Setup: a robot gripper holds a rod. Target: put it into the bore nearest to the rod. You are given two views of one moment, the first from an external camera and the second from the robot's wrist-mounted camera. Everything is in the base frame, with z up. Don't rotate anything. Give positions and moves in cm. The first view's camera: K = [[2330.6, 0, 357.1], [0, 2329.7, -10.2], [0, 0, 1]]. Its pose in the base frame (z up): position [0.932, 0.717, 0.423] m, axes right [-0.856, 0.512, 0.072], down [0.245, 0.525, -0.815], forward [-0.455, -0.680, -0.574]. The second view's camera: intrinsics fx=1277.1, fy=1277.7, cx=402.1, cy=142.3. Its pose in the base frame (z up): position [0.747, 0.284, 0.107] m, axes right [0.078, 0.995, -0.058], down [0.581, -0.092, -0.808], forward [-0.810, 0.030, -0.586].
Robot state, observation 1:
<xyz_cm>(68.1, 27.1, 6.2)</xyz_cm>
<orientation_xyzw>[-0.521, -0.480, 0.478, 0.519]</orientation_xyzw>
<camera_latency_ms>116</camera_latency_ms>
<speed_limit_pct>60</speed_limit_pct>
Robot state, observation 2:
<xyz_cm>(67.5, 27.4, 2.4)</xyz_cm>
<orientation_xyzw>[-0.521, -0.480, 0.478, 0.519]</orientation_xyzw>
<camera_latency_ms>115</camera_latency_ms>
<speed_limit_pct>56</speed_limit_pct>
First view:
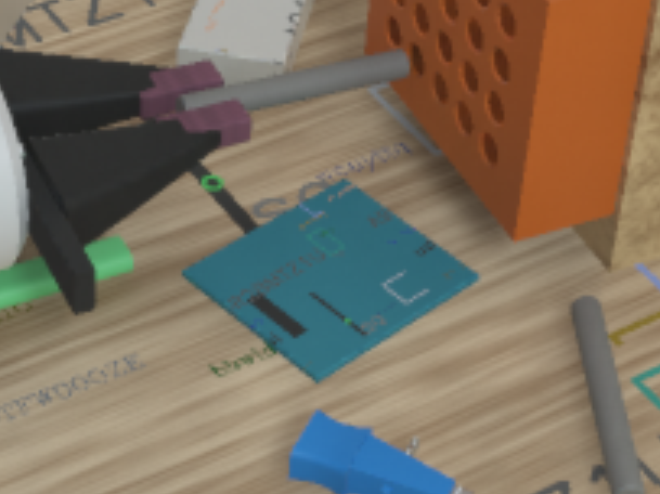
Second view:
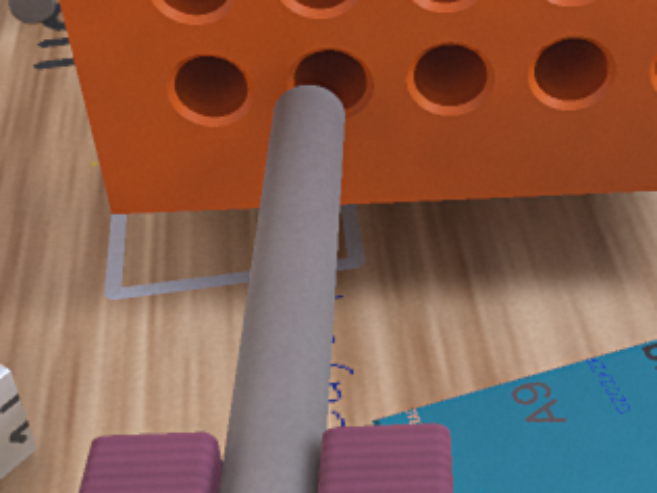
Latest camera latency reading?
115 ms

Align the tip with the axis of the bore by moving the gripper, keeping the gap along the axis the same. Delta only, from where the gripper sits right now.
(0.0, 0.3, 0.2)

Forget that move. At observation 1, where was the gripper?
(68.1, 27.1, 6.2)
